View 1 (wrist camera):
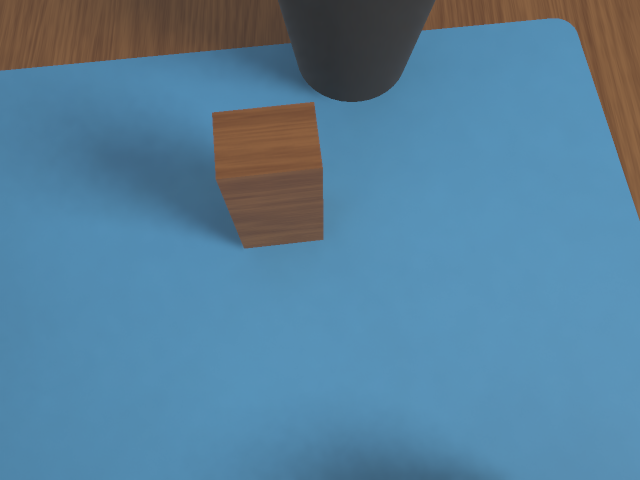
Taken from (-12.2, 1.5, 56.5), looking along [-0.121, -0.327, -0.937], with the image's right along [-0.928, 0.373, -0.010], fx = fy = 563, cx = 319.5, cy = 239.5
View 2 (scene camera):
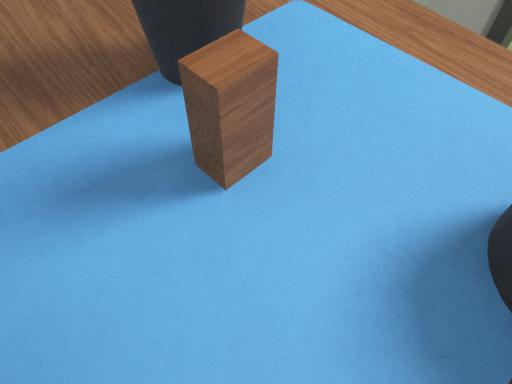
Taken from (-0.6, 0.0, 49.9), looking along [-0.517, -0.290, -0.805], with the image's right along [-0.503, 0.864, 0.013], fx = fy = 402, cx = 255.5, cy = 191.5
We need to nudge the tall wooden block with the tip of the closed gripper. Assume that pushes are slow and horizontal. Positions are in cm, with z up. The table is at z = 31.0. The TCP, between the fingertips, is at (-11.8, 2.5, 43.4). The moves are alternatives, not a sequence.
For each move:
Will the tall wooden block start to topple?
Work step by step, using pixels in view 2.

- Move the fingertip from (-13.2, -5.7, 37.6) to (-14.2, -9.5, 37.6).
Center of mass: (231, 115)
Path: (284, 109) to (224, 69)
The push is 6.6 cm up, and the edge of the base is 1.4 cm past the center of mass.
Tipping takes table friction over about 0.2, and most tables have more.
Answer: Yes

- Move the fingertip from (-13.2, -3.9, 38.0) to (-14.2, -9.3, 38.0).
Center of mass: (231, 115)
Path: (322, 116) to (227, 64)
The push is 7.0 cm up, and the edge of the base is 1.4 cm past the center of mass.
Tipping takes table friction over about 0.2, and most tables have more.
Answer: Yes

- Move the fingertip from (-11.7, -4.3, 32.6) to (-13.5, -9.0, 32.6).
Center of mass: (231, 115)
Path: (288, 208) to (229, 150)
The push is 1.6 cm up, and the edge of the base is 1.5 cm past the center of mass.
Tipping takes table friction over about 0.9, and most tables have less.
Answer: No
